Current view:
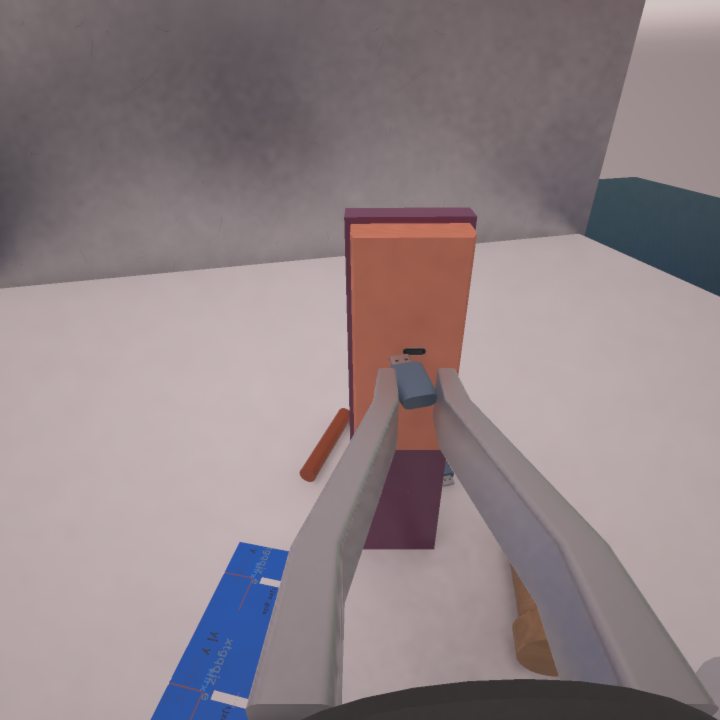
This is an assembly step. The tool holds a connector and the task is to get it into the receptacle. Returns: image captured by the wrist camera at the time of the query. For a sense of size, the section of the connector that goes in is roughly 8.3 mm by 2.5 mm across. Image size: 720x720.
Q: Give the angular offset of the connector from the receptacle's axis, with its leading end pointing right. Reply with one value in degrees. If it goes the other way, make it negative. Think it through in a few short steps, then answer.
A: Leading end at [398, 357]
20 mm back along its center line: [416, 392]
If it were straight, that would be at [402, 388]
The difference has a component of 12.3 px right
At about 2.89 px/mm, that's 12.3 / 2.89 = 4.3 mm
Its back end leans asin(4.3 / 20) = 12° that way, so its leading end points left
Final answer: -12
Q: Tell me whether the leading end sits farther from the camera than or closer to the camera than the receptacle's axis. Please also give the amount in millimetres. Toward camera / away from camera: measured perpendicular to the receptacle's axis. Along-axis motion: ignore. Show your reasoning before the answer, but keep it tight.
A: Leading end at [398, 357], receptacle at [414, 351]
Gap along the axis ≈ 4.2 mm
Pushed straight in, it lands at [398, 351]
Its miss has a component of 2.8 px closer to the camera
Scale that way ≈ 2.17 px/mm
Offset = 2.8 / 2.17 = 1.3 mm
Final answer: 1.3 mm closer
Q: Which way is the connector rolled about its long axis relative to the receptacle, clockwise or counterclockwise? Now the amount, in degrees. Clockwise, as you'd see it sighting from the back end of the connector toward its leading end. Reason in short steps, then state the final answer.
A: Across its leading end, its midline runs from [388, 358] to [408, 355]
Matched to the receptacle, that would run from [388, 358] to [408, 355]
So it's rolled about 0°
Final answer: 0°
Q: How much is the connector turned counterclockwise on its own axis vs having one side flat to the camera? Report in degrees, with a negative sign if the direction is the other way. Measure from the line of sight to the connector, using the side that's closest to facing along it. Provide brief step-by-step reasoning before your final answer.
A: Across its leading end, its midline runs from [388, 358] to [408, 355]
Square to the camera, that would run from [389, 361] to [408, 352]
So it's rolled about 23° clockwise
Final answer: -23
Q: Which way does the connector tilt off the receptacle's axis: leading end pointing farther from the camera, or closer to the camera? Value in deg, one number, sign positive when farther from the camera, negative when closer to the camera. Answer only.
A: -10
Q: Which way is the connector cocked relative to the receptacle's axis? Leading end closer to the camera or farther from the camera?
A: closer
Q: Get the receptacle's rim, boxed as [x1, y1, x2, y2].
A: [403, 348, 425, 354]
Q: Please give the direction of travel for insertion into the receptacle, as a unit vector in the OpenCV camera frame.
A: [0.00, -0.53, 0.85]
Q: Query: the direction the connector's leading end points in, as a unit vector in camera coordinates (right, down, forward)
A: [-0.24, -0.62, 0.74]
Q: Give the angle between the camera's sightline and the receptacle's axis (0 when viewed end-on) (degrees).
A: 32
